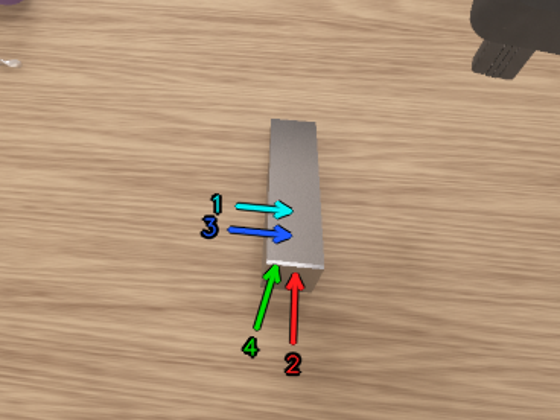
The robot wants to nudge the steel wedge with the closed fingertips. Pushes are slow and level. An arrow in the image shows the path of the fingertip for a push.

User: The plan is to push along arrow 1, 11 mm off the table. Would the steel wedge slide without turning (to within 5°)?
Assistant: No
